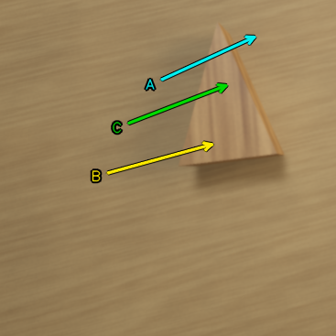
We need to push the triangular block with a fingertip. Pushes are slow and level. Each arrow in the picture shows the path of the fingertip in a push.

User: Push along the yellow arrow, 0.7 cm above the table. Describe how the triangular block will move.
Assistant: It slides, and turns counterclockwise by about 40° (seen from above).

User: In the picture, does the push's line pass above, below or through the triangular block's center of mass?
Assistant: Below it

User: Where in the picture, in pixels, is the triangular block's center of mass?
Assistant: (230, 114)

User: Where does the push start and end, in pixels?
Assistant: From (108, 172) to (211, 144)
